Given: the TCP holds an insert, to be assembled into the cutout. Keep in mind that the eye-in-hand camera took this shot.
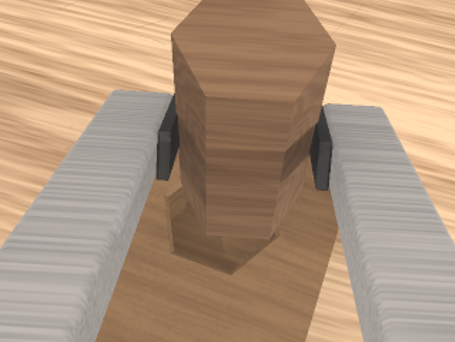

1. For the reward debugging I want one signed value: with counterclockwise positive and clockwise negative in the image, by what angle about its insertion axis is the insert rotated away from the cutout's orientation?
17°
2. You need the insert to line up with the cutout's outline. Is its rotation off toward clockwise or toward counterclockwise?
It's off toward counterclockwise.
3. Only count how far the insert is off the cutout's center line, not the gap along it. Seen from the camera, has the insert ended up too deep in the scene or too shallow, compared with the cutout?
Too shallow
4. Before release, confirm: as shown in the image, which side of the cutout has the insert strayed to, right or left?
Right
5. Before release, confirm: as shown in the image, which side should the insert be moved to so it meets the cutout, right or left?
Left
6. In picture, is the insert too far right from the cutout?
Yes
